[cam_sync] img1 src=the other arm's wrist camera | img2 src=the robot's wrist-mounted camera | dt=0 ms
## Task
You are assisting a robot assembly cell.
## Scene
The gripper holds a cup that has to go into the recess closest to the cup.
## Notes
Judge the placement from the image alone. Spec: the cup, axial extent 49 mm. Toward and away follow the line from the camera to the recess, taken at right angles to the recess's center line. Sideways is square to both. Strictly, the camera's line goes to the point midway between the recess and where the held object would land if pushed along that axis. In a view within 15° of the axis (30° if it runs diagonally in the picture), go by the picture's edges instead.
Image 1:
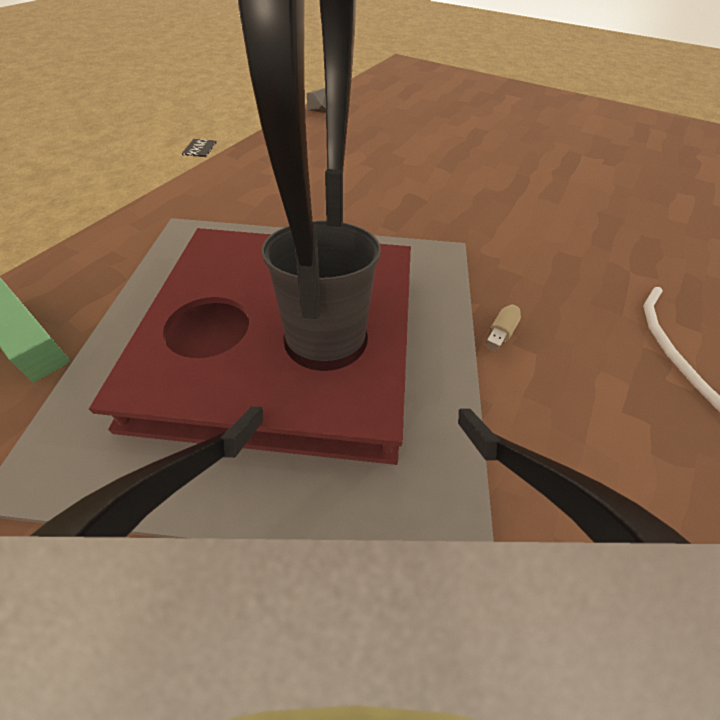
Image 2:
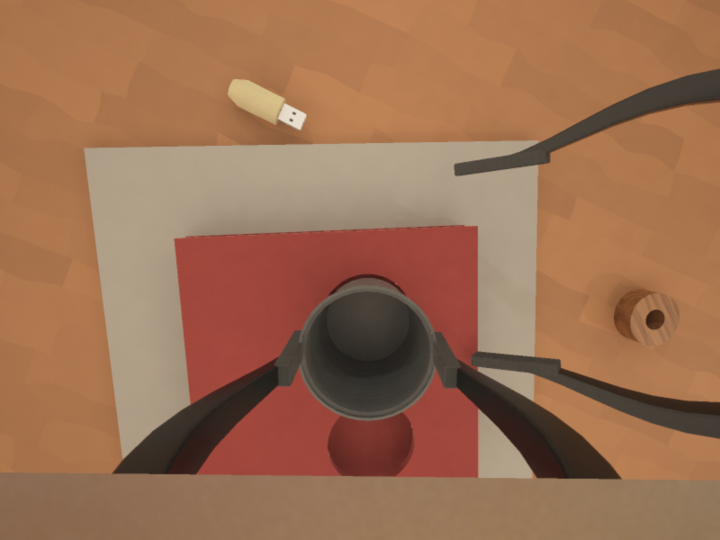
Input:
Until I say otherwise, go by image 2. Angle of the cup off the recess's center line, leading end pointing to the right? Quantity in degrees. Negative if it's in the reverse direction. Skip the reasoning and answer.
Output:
+7
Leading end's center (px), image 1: [325, 333]
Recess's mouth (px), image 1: [325, 337]
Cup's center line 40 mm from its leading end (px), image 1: [322, 265]
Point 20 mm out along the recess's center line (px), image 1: [324, 310]
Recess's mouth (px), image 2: [367, 319]
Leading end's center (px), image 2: [368, 320]
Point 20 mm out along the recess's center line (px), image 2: [373, 329]
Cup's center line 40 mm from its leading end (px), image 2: [367, 346]
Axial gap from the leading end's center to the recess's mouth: 3 mm
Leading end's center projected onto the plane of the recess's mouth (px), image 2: [367, 319]
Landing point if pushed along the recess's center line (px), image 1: [325, 337]
